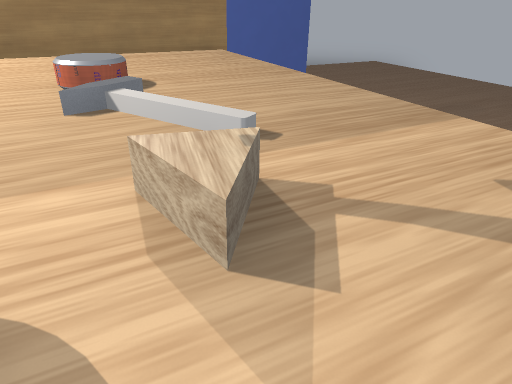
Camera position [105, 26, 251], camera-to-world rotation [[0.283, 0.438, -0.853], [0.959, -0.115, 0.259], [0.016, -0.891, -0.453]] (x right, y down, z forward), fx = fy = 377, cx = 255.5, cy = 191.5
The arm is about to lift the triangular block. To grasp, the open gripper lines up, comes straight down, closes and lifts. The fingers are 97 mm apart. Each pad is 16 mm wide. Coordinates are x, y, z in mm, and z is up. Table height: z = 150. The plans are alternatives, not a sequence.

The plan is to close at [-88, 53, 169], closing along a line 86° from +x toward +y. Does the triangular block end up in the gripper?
Yes.

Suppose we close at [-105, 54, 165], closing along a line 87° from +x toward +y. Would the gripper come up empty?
No

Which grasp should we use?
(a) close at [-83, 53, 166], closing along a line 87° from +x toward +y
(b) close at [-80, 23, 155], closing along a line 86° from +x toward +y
(a)

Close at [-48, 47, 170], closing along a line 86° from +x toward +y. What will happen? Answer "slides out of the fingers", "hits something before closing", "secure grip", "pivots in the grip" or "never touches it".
secure grip
